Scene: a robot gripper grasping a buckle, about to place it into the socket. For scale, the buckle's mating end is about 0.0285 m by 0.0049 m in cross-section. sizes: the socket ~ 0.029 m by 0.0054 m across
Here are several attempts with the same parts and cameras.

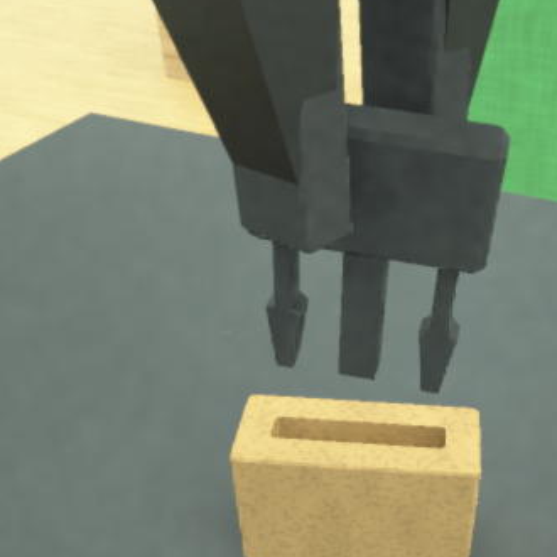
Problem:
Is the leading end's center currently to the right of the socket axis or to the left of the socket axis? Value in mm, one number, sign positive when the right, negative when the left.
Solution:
0.1

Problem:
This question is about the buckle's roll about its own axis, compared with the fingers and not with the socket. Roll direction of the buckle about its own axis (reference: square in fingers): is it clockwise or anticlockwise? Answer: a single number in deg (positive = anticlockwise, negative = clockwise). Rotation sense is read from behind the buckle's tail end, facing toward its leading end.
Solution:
32

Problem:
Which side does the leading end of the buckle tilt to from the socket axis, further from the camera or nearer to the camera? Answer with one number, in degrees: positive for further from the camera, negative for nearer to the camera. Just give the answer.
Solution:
5

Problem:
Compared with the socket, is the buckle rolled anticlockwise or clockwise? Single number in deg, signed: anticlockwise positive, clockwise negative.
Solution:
-6

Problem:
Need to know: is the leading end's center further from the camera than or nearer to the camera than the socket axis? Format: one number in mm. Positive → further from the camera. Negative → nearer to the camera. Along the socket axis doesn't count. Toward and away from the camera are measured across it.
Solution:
0.0
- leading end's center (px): [359, 369]

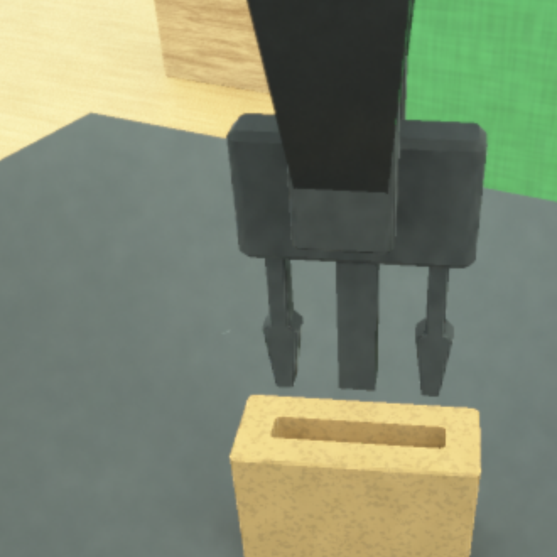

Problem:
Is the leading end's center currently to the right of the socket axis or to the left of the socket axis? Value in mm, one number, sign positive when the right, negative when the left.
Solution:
0.0

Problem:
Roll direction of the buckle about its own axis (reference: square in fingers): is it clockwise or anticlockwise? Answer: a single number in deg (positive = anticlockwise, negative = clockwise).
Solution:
0

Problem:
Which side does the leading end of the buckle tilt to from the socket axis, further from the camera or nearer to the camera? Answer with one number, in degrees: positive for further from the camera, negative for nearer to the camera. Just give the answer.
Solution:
0

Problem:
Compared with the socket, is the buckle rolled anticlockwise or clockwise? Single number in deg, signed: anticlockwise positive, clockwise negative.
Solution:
0

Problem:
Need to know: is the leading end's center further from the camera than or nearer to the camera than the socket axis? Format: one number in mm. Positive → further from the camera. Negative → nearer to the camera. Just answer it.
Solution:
0.0
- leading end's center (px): [358, 381]

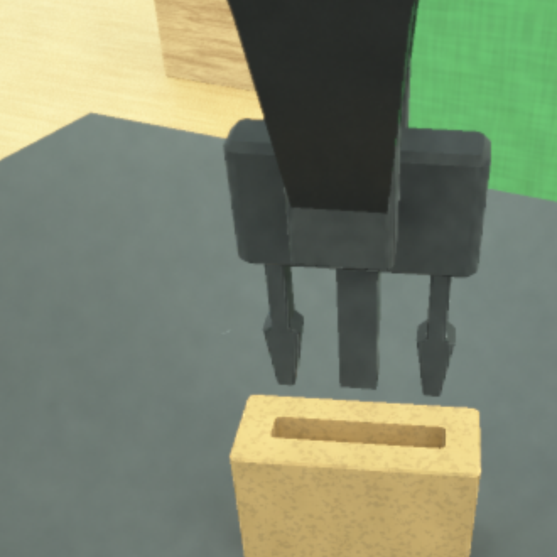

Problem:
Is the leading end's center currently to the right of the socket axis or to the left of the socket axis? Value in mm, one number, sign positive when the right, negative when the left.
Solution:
0.2

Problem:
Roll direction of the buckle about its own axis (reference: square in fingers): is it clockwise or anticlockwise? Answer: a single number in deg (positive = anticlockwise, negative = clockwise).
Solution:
0

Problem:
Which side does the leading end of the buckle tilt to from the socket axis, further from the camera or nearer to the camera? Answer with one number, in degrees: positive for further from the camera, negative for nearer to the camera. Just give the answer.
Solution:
5

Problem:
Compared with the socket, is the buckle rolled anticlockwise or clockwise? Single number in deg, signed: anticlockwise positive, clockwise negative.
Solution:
-1

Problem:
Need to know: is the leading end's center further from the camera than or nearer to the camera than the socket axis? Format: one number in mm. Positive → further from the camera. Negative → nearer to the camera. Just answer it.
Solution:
0.0
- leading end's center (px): [359, 379]

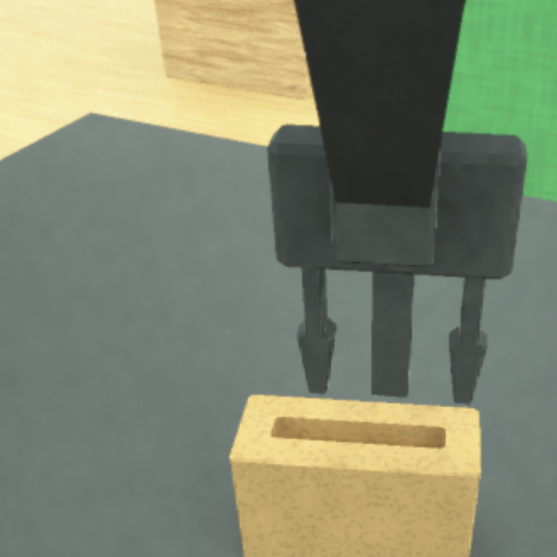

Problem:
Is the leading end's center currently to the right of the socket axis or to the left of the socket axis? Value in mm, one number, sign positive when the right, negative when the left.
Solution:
5.1

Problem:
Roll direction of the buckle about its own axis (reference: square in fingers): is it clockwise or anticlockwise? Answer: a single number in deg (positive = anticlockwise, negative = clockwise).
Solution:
0

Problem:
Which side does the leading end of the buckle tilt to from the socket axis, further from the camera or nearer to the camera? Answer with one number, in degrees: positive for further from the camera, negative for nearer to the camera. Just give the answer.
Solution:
1

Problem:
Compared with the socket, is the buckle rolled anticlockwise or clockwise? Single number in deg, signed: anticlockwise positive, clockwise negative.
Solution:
-1

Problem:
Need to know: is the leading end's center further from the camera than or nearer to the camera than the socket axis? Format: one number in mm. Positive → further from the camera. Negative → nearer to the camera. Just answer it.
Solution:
-0.1
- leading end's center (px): [390, 388]

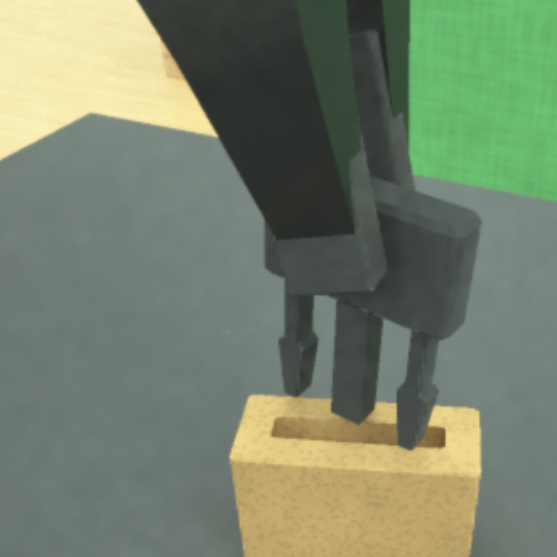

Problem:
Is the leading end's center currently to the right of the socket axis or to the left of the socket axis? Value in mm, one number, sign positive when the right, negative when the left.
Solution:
-1.0

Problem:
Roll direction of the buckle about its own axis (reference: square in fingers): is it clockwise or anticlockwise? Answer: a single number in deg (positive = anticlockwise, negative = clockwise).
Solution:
-14

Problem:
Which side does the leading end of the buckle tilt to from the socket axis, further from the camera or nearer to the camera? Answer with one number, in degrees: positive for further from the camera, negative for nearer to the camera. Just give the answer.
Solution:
0

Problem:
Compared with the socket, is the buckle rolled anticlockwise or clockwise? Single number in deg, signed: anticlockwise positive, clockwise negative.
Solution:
-27

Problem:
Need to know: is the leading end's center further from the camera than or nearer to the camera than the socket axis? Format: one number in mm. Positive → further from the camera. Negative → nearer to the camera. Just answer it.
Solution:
3.8
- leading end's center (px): [352, 413]

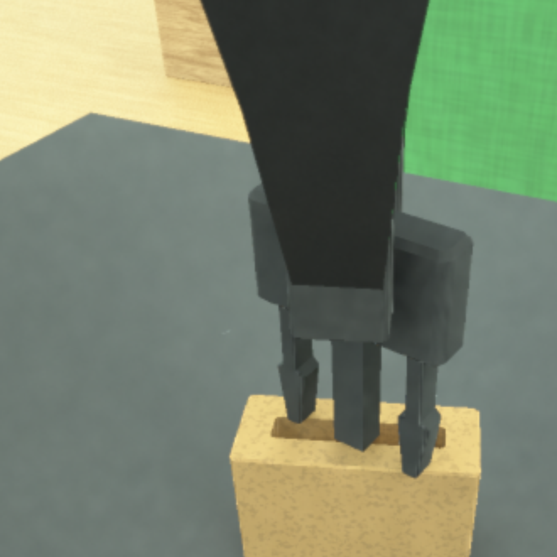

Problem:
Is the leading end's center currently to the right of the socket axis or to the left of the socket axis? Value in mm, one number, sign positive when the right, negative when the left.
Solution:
-0.3

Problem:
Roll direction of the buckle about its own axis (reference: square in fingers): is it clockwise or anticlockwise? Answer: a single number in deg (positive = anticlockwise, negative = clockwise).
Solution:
-29

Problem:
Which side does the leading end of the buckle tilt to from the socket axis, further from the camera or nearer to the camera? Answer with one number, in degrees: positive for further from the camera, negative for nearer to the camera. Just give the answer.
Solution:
0

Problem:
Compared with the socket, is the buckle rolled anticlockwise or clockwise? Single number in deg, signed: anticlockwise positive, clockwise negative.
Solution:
-29

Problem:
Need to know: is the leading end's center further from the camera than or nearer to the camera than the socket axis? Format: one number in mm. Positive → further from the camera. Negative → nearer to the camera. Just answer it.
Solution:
-2.2
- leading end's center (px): [357, 439]

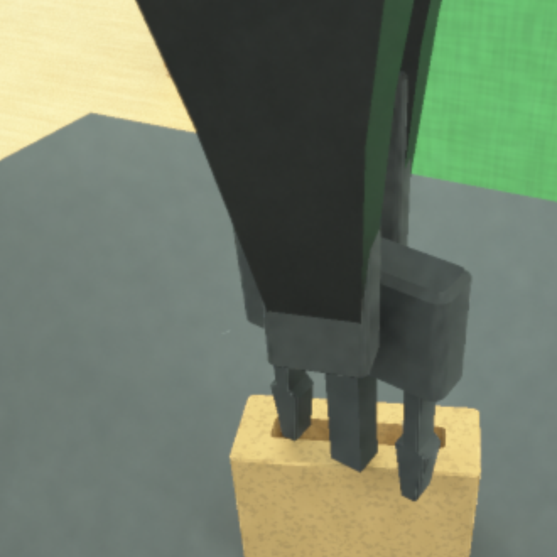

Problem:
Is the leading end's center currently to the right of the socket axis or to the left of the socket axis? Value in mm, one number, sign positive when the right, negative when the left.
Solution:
-0.7

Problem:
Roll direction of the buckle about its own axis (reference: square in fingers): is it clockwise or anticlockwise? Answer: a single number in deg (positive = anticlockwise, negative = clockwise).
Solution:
-21

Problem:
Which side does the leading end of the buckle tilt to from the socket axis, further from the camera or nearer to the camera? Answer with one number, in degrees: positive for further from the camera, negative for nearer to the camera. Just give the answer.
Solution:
5

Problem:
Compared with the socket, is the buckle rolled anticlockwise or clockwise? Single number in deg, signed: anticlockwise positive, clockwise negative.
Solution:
-28

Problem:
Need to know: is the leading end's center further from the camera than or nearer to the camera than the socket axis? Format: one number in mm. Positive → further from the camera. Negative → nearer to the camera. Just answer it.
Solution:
-6.9
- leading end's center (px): [354, 457]

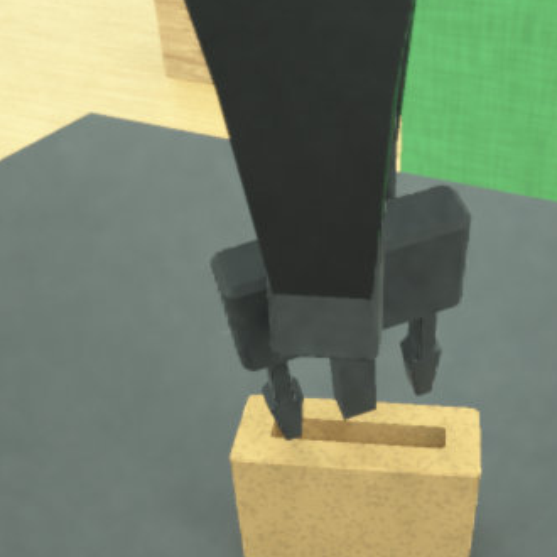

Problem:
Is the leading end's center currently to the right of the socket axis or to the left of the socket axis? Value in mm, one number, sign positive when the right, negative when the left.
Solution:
-0.5

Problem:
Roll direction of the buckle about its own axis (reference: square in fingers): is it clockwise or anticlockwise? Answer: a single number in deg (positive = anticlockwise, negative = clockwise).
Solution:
26

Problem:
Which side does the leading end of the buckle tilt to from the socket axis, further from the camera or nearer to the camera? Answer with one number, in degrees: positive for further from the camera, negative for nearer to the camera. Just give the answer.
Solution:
19

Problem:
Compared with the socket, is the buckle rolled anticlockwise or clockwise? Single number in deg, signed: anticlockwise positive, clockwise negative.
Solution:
26

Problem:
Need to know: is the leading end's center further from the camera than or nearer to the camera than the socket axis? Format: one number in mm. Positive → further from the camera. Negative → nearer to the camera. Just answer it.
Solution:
2.4
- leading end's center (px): [355, 404]
